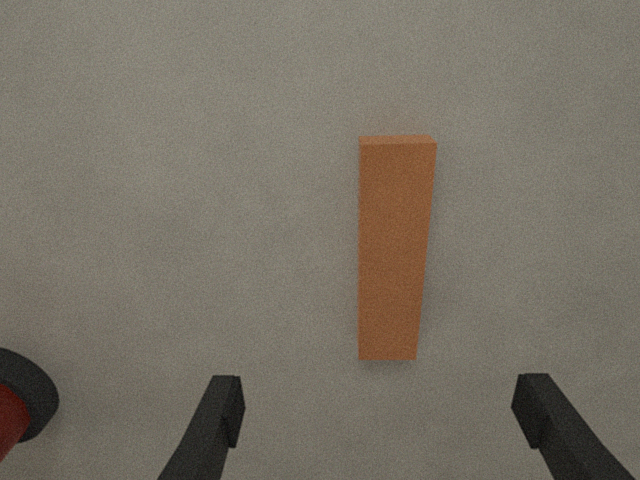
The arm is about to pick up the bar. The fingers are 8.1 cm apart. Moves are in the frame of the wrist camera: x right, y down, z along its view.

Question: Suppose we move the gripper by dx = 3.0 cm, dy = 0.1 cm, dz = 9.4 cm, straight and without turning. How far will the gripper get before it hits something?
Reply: All the way
